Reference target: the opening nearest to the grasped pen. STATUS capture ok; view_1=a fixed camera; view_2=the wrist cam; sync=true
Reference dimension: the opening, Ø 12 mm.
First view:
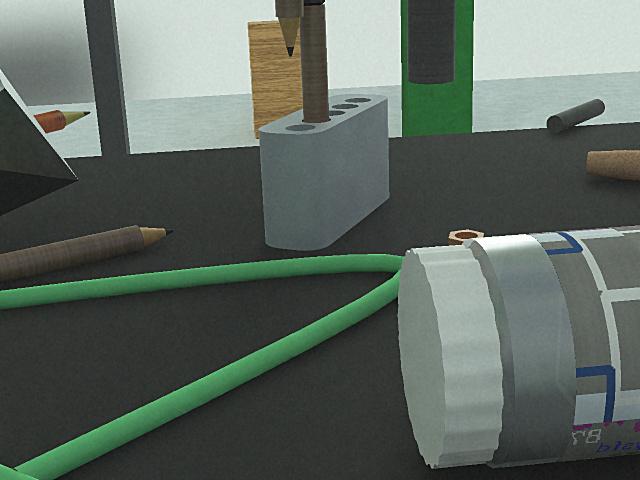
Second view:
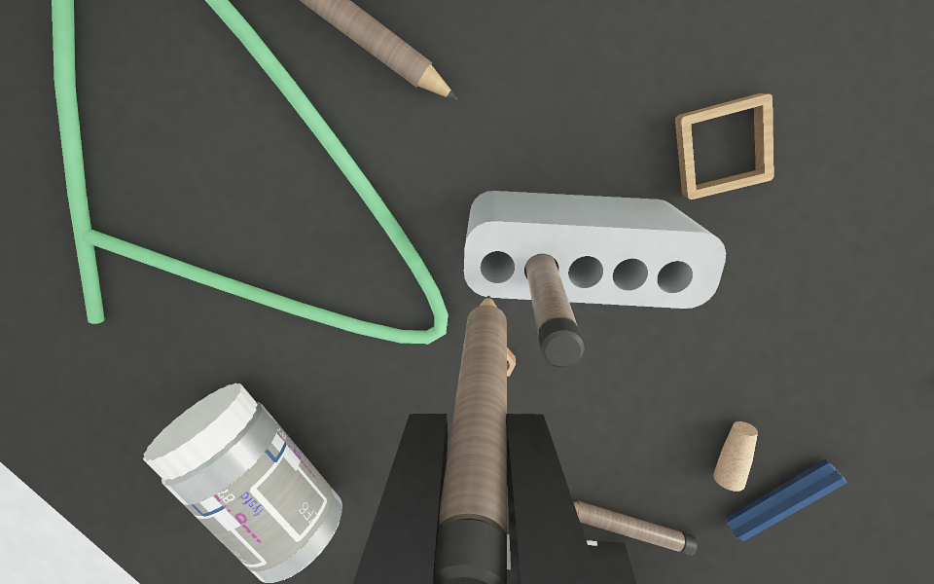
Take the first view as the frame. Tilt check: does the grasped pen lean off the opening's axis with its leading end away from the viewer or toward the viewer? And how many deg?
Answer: 2° away
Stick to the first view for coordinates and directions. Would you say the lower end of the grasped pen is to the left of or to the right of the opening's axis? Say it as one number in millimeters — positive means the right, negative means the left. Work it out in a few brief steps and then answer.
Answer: Leading end at [290, 56], opening at [300, 127]
Gap along the axis ≈ 28.2 mm
Pushed straight in, it lands at [294, 129]
Its miss has a component of 6.5 px to the left
Scale that way ≈ 2.56 px/mm
Offset = 6.5 / 2.56 = 2.5 mm
So: -2.5
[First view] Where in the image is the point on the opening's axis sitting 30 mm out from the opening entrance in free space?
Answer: [296, 50]
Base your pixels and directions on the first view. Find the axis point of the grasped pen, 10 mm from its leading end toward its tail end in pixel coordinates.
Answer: [289, 29]
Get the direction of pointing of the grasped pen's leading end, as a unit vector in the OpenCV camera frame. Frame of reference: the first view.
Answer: [0.01, 0.93, 0.36]
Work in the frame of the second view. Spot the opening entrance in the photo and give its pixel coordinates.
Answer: [497, 267]
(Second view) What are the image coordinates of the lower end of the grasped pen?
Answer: [488, 297]
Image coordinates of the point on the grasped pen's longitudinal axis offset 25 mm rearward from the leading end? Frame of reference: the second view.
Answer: [485, 342]
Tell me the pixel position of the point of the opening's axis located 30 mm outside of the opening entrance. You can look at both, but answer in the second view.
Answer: [498, 304]
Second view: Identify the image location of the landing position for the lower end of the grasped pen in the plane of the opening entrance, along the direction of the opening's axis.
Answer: [488, 263]
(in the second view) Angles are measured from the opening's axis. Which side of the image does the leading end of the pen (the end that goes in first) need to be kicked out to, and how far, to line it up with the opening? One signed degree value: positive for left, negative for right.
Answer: 2°
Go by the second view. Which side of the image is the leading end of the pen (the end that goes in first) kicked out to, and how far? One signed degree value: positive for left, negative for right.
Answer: -2°
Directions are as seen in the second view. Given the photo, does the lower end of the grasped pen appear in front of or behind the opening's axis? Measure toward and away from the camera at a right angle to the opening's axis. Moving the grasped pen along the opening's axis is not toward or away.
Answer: in front
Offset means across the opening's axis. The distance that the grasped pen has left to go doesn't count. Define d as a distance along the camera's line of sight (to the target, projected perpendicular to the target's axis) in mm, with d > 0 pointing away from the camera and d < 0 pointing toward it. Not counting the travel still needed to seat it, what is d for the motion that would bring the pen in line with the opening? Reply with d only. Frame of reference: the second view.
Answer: 1.6
